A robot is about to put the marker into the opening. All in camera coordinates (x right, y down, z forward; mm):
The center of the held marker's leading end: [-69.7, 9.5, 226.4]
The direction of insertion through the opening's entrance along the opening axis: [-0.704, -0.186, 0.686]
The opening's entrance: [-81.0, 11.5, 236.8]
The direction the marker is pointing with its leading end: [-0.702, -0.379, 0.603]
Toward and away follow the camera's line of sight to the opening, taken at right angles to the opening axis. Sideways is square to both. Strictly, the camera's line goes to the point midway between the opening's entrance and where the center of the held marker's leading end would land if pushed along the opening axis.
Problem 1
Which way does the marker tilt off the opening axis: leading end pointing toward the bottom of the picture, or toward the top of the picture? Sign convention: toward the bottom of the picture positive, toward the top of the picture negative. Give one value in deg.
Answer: -9.2

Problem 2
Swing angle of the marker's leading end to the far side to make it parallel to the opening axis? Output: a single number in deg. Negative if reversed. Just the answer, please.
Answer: 7.9

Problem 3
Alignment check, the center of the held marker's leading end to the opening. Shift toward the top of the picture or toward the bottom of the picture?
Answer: down
